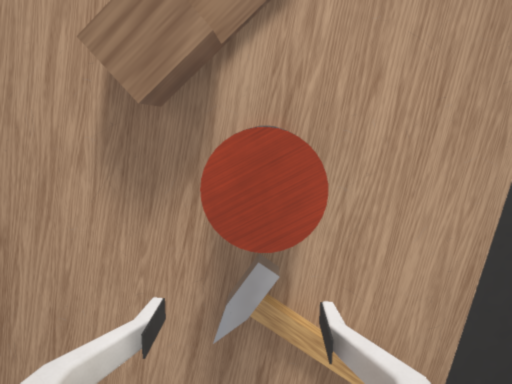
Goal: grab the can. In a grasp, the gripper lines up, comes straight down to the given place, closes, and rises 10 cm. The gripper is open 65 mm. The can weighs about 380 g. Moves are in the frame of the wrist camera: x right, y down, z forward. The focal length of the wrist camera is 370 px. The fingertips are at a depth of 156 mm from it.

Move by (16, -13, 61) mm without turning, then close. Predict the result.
The fingers miss it, and close on air.

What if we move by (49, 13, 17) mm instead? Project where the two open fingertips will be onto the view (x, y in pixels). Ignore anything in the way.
(279, 324) and (418, 328)
